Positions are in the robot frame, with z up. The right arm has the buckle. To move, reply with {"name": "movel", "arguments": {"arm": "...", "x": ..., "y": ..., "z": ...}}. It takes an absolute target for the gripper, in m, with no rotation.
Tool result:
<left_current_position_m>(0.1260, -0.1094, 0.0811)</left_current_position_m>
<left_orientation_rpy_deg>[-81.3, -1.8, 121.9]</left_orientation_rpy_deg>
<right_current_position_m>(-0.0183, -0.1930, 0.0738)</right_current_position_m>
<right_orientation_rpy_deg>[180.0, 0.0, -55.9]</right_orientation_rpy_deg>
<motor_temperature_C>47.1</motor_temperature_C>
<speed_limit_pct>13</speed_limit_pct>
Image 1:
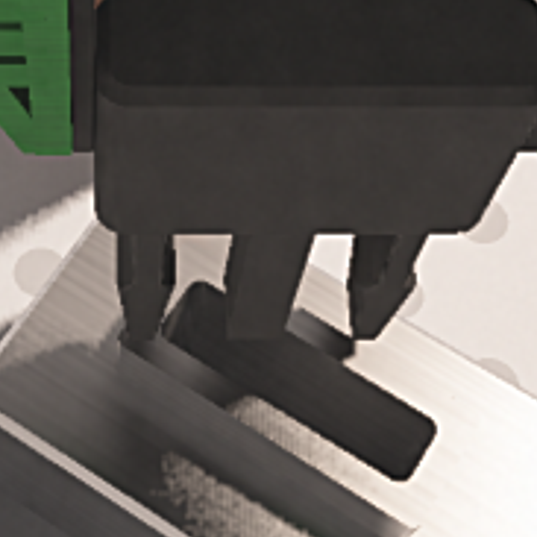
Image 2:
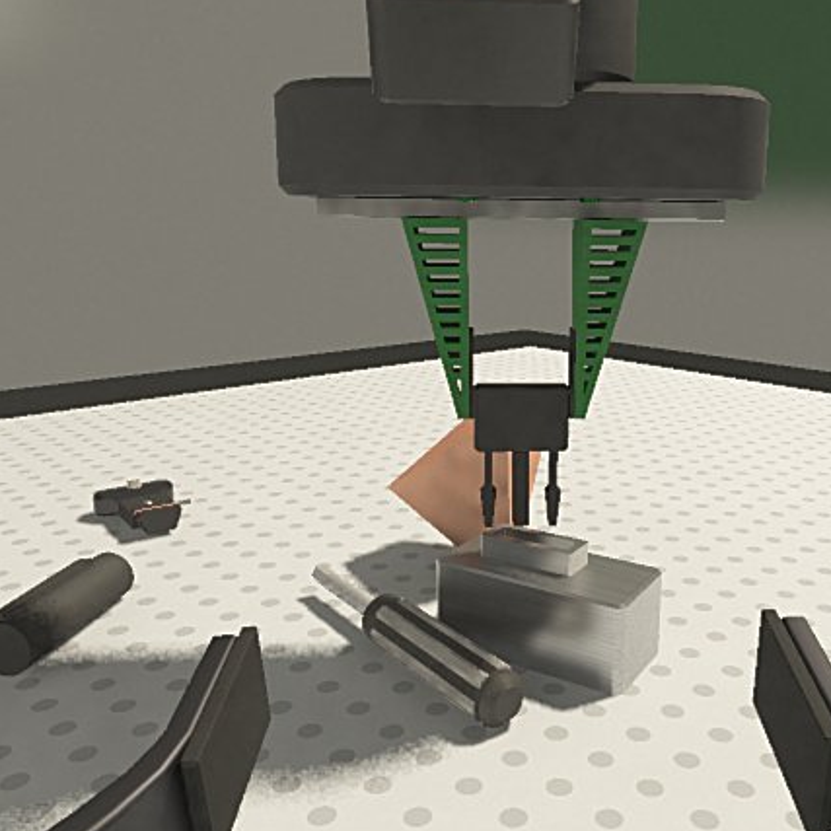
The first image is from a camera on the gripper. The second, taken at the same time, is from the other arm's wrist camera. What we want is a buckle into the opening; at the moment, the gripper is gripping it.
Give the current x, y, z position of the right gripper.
(-0.0183, -0.1930, 0.0738)
